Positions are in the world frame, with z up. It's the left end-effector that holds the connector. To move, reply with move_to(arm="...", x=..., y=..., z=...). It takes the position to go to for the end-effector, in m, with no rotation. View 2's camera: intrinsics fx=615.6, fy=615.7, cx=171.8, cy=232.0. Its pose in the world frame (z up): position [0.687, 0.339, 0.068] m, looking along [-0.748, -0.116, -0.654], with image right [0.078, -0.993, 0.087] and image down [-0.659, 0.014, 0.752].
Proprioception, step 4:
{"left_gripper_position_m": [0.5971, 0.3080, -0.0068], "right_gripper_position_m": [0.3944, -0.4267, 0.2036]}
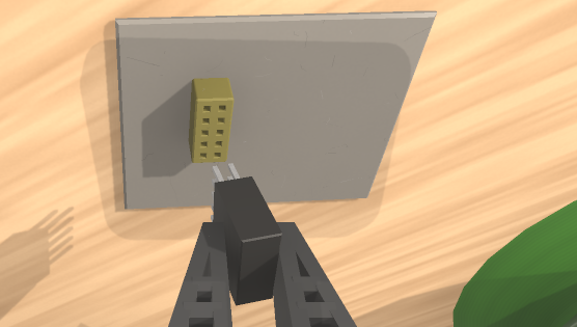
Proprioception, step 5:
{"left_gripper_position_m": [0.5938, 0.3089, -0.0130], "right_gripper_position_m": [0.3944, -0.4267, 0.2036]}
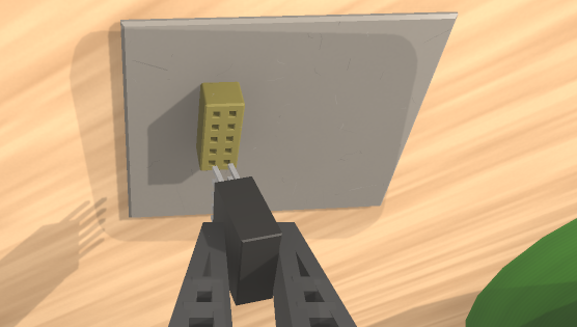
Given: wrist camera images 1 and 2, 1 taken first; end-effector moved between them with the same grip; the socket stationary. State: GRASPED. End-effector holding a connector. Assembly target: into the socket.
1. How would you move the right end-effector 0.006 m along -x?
move_to(arm="right", x=0.3884, y=-0.4267, z=0.2036)
